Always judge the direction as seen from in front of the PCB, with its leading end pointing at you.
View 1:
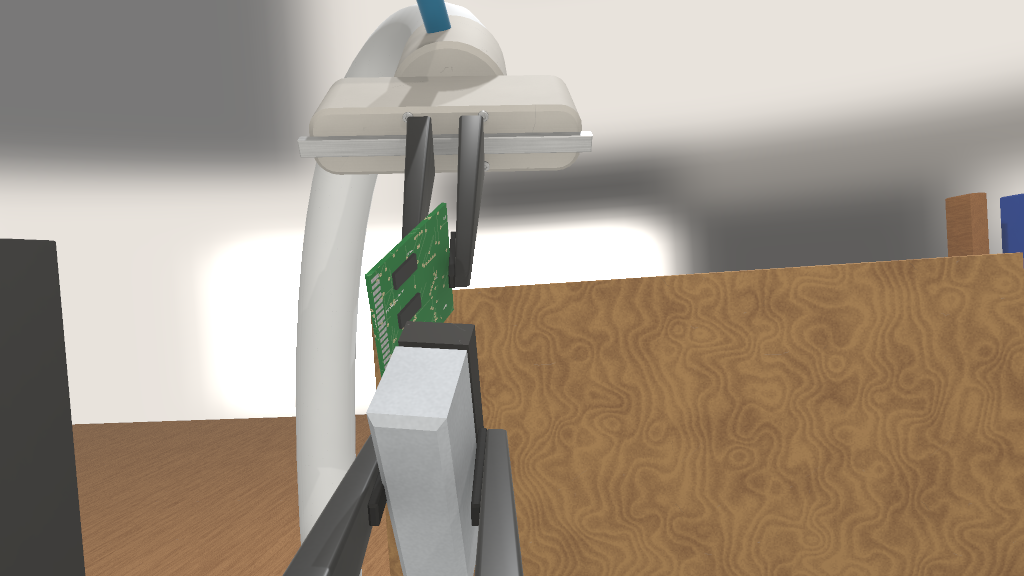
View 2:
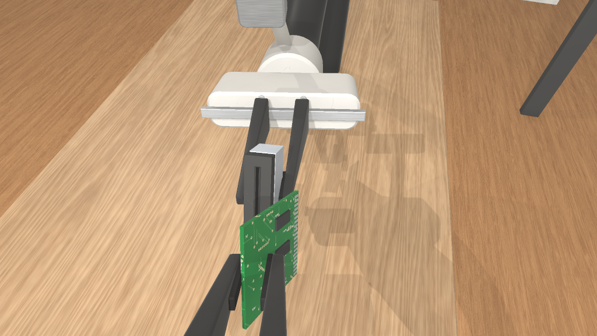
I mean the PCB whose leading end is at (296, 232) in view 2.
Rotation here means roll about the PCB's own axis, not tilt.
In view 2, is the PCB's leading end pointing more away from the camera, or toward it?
away
